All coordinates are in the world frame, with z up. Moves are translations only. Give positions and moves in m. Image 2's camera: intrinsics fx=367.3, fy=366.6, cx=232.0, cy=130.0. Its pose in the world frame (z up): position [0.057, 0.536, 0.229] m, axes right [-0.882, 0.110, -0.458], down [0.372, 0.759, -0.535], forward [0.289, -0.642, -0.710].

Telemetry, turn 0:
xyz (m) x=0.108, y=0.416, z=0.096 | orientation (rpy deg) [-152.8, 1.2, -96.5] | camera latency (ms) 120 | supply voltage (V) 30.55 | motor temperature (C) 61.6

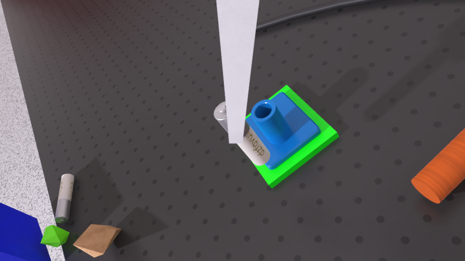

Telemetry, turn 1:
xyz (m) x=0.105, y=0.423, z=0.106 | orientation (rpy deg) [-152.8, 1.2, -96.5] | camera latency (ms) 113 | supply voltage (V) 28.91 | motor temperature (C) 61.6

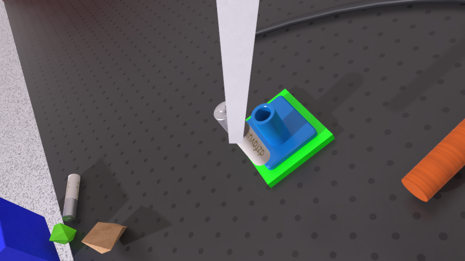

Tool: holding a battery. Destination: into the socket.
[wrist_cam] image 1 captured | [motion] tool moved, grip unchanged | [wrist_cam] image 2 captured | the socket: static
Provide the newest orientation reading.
[-152.8, 1.2, -96.5]
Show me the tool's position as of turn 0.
x=0.108, y=0.416, z=0.096
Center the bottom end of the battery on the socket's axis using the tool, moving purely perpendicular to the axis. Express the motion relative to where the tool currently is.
x=-0.002, y=-0.041, z=0.000
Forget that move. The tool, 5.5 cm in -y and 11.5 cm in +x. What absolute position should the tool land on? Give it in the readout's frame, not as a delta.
x=0.220, y=0.368, z=0.106
